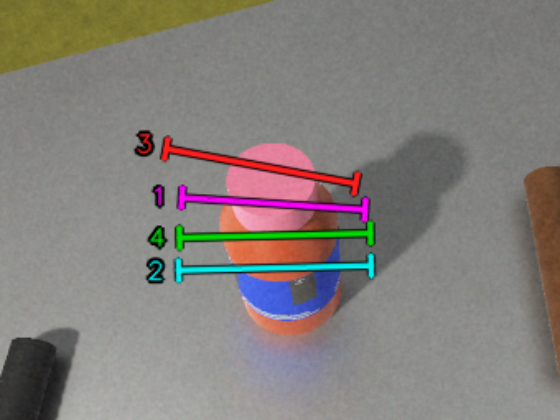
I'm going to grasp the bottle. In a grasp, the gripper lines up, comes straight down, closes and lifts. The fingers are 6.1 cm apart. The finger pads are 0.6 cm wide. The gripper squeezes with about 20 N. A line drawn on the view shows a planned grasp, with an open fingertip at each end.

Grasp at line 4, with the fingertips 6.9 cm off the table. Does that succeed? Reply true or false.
false
